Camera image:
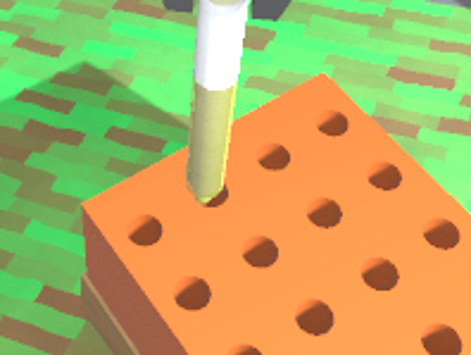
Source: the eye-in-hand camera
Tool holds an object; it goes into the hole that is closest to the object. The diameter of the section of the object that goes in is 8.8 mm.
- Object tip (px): [202, 200]
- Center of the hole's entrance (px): [192, 293]
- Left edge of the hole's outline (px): [172, 290]
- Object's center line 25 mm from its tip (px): [208, 137]
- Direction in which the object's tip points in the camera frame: [0.01, 0.64, 0.77]
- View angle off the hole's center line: 27 deg
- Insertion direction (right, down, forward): [0.01, 0.64, 0.77]
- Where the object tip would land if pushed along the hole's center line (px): [193, 284]
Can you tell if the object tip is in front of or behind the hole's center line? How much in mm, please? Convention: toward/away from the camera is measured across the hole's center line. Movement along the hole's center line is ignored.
2.5 mm behind
